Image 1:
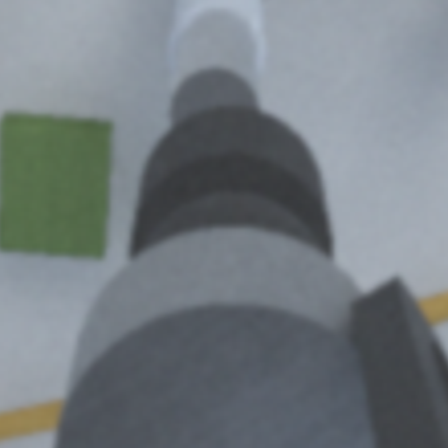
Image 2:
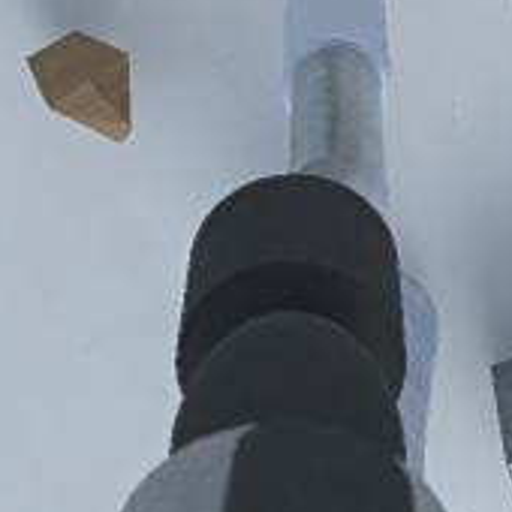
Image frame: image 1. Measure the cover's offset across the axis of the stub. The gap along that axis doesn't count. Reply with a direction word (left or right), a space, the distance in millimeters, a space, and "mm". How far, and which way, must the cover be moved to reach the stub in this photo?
left 1.8 mm
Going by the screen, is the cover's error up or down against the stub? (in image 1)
The error is down on the screen.
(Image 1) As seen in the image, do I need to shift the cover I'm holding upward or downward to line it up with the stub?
upward
